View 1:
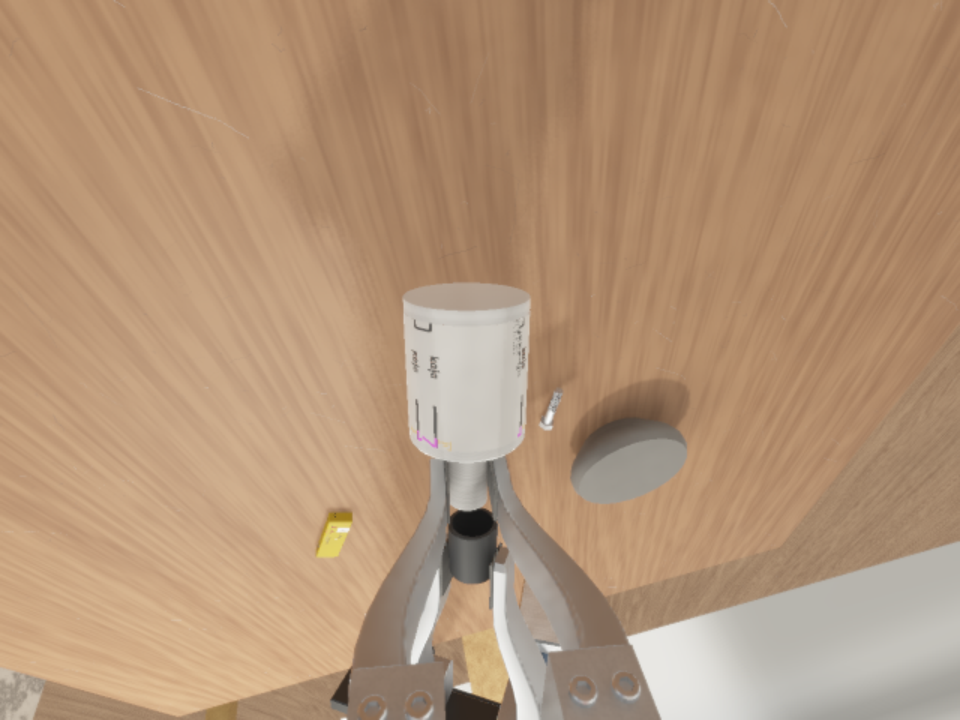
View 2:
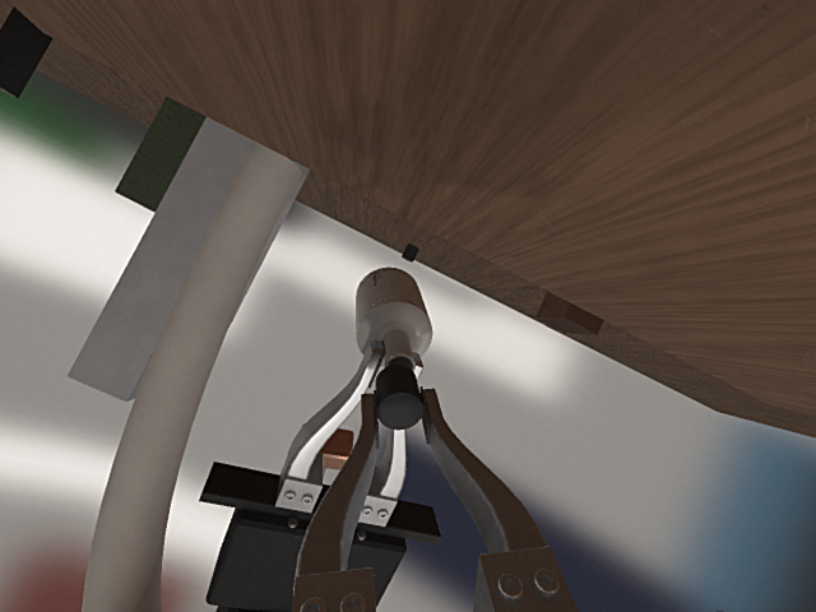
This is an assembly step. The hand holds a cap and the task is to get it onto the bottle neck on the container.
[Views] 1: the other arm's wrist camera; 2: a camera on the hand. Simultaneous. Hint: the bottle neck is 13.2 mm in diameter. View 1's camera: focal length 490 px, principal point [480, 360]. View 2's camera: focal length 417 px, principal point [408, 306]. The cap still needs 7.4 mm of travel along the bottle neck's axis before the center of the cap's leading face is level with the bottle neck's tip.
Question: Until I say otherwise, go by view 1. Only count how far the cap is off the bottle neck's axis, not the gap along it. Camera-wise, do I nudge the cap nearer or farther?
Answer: farther
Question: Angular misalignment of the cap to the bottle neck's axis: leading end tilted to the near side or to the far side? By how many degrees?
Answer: near side, 2°
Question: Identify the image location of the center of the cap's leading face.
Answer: [472, 522]
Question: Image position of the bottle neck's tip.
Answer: [467, 498]
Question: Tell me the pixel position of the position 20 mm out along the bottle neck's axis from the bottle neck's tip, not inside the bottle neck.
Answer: [467, 546]
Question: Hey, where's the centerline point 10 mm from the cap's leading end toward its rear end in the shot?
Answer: [473, 545]
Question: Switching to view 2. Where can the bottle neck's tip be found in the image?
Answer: [400, 367]
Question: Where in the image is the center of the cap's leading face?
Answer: [396, 382]
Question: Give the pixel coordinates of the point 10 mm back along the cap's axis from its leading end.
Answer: [398, 397]
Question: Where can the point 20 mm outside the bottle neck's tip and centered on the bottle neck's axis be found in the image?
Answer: [405, 397]
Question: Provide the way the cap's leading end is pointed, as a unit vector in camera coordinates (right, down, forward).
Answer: [-0.11, -0.41, 0.91]
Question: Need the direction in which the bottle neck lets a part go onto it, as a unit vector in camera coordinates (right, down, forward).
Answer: [-0.12, -0.44, 0.89]
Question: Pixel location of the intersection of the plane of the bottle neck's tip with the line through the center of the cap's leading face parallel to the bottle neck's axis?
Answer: [394, 371]
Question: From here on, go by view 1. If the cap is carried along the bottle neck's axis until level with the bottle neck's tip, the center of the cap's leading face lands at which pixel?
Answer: [472, 503]
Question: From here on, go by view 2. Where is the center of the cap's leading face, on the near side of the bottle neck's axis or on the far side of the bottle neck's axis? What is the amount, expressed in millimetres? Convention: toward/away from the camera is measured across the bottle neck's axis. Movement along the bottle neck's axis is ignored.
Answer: far side, 1.7 mm
